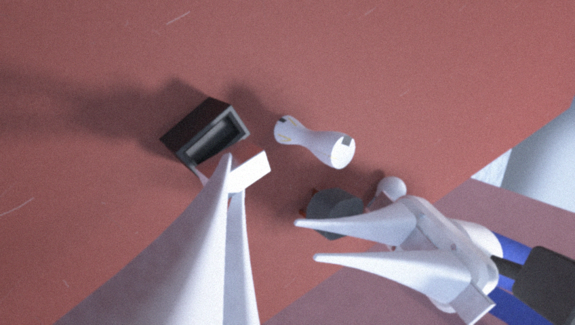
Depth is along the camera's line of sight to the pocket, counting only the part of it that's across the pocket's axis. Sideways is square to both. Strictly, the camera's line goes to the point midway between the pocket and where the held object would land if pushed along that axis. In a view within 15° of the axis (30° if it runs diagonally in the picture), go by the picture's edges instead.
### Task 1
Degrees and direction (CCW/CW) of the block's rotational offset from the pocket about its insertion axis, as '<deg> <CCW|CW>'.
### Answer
14 CW
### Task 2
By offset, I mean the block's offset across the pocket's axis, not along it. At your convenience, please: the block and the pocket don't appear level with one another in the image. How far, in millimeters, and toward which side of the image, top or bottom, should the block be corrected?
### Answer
Toward the top, 7 mm
